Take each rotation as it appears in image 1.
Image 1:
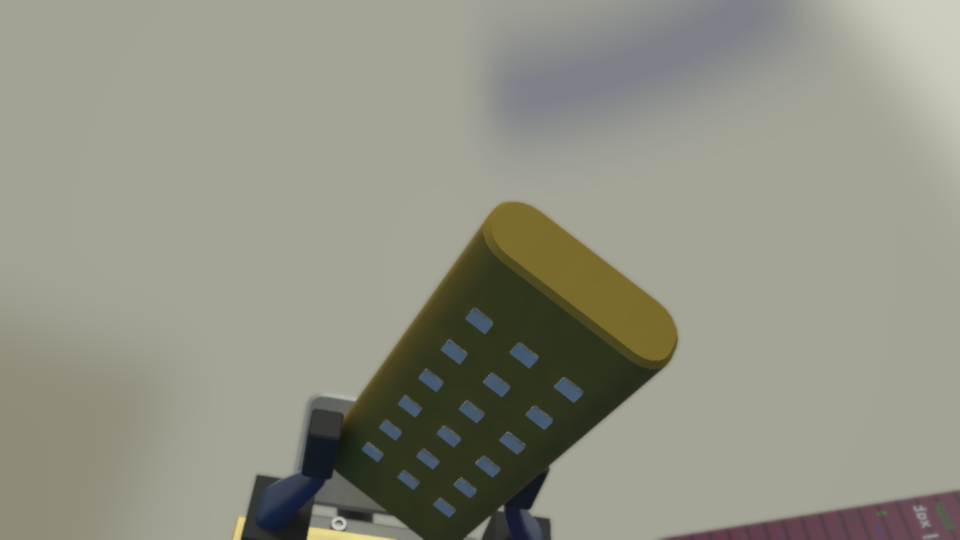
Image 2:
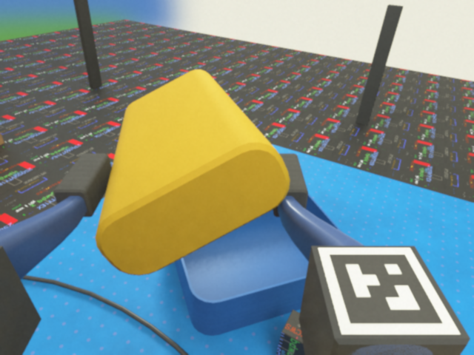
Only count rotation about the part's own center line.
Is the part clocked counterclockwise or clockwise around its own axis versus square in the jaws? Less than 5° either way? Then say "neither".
clockwise
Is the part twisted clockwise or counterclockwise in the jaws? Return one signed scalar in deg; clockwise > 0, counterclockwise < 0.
25
